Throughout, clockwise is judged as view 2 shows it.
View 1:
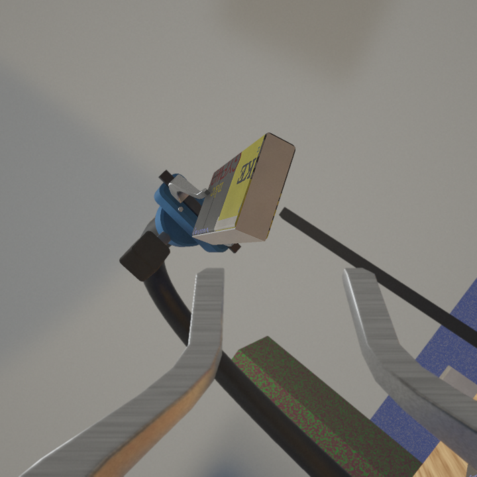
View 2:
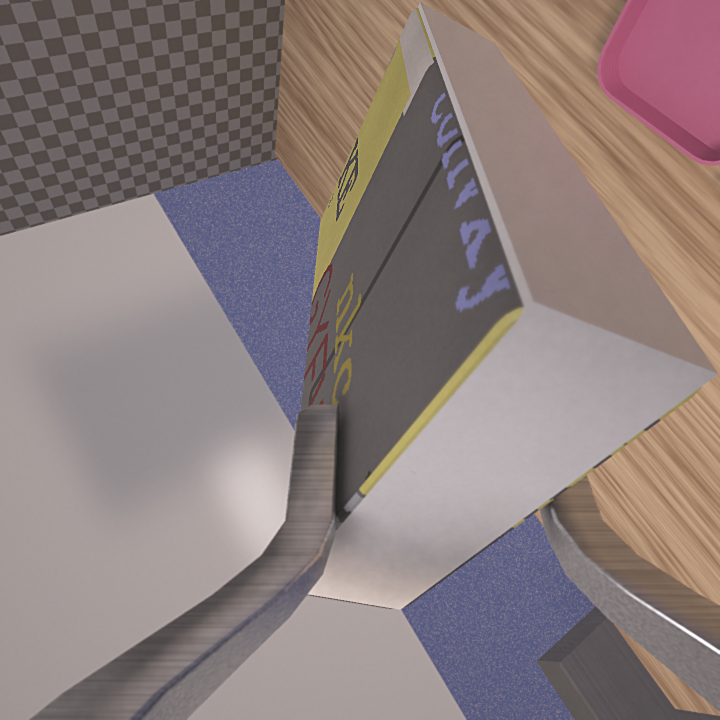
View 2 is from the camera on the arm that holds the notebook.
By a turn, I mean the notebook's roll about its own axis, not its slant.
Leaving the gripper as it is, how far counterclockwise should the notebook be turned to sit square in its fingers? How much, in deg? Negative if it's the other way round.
24

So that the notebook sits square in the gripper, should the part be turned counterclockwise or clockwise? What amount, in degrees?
24° counterclockwise
